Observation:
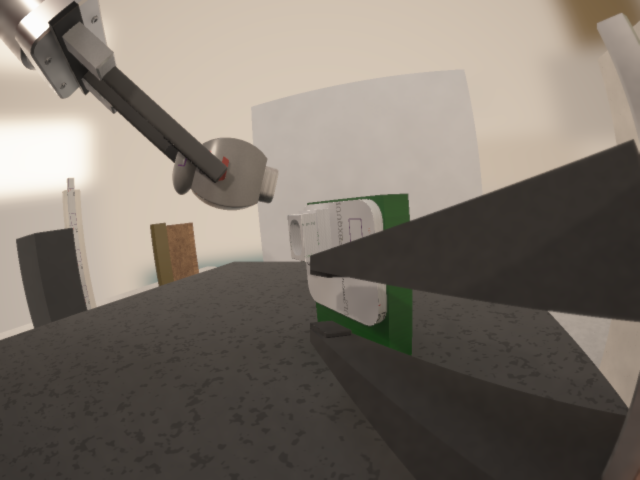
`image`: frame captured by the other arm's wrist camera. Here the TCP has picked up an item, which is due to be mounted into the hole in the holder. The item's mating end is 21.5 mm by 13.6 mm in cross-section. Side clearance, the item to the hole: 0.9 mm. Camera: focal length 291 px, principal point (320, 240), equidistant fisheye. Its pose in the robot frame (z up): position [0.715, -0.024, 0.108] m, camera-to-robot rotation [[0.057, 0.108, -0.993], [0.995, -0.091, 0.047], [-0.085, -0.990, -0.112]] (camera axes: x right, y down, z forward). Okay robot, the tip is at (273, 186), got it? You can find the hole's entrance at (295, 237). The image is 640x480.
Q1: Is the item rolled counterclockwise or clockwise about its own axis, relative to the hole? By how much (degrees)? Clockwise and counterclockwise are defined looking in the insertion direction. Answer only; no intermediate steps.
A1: Counterclockwise, 1°
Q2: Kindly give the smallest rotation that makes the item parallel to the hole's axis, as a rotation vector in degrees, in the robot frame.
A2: [16, 8, 8]
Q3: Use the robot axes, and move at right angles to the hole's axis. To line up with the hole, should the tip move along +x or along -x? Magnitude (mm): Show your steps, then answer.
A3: Move down in the image ≈ 33.0 mm, along [0.01, 0.00, -1.00]
Move farther from the camera ≈ 5.0 mm, along [-0.89, -0.45, -0.01]
x: 33.0 × 0.01 + 5.0 × -0.89 = -4.1 mm
Answer: -x, 4.1 mm
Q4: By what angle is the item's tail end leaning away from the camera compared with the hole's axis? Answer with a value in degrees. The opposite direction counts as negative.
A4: 8
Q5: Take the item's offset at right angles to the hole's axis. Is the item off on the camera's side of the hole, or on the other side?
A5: the camera's side
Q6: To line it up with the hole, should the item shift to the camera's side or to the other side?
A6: the other side
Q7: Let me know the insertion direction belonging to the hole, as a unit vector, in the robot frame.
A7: [-0.45, 0.89, 0.00]
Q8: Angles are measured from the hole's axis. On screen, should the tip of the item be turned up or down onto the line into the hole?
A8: up
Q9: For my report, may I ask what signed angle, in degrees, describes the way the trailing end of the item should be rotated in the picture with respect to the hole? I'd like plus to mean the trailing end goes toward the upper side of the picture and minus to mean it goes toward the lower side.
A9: -18°
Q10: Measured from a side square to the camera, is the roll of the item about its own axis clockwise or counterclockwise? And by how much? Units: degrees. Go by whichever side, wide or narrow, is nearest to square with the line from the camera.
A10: Counterclockwise, 11°
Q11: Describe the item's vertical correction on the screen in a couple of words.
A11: Move it down
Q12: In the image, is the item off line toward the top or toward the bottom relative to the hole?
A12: Toward the top
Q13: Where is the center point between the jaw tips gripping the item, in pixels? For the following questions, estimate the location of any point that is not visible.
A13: (216, 180)
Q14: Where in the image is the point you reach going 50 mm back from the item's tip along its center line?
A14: (192, 167)
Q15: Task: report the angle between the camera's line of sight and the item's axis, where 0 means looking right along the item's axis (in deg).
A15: 79°
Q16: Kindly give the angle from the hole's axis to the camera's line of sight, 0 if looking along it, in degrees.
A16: 65°
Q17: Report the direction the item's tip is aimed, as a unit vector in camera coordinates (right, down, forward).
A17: [0.91, 0.18, 0.37]
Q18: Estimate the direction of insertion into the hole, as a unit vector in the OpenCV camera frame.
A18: [0.86, -0.13, 0.49]
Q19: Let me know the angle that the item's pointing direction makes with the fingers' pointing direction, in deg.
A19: 28°
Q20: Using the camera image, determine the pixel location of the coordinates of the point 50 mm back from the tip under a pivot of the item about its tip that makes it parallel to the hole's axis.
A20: (190, 192)
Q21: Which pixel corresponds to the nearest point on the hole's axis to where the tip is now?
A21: (275, 240)
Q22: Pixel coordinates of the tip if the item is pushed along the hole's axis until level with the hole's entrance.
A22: (294, 185)
